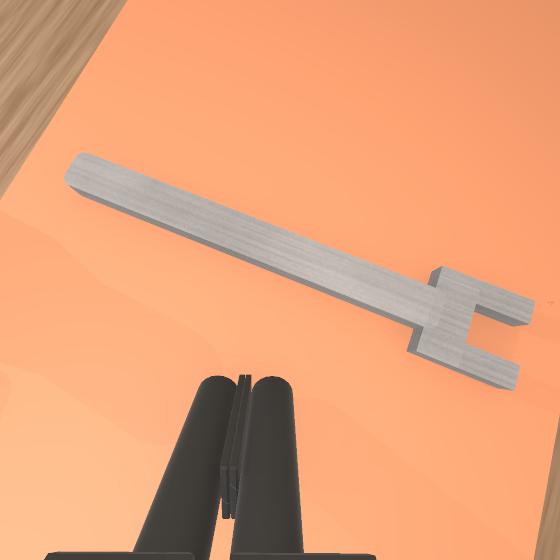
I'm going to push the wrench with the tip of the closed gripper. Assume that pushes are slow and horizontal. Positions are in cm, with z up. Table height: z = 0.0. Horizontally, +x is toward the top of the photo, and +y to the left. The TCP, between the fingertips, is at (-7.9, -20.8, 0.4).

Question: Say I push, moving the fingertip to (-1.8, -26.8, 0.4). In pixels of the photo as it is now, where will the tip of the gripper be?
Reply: (410, 219)

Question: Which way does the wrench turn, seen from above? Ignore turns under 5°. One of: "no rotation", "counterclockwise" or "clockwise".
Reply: counterclockwise
